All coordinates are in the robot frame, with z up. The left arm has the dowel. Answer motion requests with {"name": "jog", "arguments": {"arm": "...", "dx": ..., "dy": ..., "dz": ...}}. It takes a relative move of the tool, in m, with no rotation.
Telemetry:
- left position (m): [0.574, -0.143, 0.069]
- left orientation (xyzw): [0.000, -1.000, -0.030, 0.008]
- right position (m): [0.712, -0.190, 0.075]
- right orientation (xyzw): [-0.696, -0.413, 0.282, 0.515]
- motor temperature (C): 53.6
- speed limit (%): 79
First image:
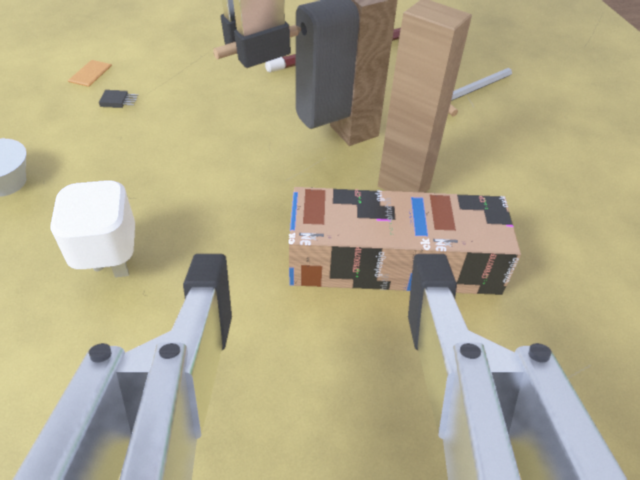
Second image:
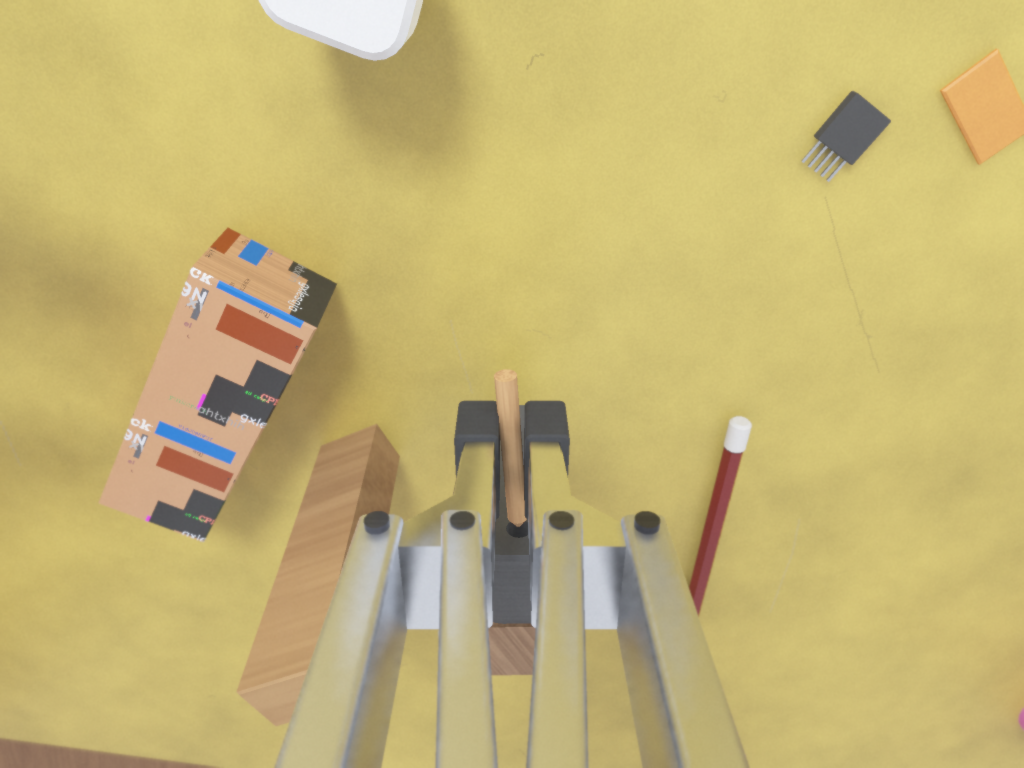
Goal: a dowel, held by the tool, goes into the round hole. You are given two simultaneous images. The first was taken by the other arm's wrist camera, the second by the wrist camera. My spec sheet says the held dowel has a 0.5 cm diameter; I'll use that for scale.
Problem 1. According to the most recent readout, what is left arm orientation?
[0.000, -1.000, -0.030, 0.008]
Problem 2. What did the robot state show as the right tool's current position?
[0.712, -0.190, 0.075]
